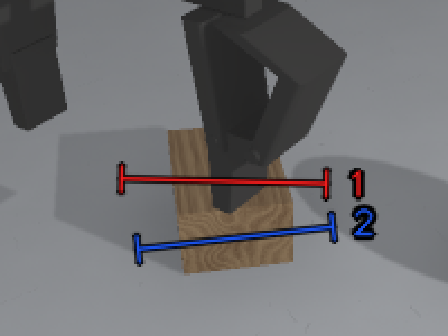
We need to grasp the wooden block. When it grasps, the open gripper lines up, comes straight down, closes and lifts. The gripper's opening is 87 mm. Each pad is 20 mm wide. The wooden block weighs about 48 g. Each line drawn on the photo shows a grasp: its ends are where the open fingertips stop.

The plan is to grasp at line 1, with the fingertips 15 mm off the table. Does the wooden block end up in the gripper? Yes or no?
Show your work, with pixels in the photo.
Open fingertips: [121, 178] and [326, 183]
Way in: clear.
The fingers overlap it by 14 mm from their tips.
Width at the pads: 49 mm
Once gripped, the pads press on it about 10° from head-on.
Weight: about 48 g
Center of mass: [228, 194], 9 mm horizontally from the middle of where it's gripped
The pads can hold that.
Answer: Yes
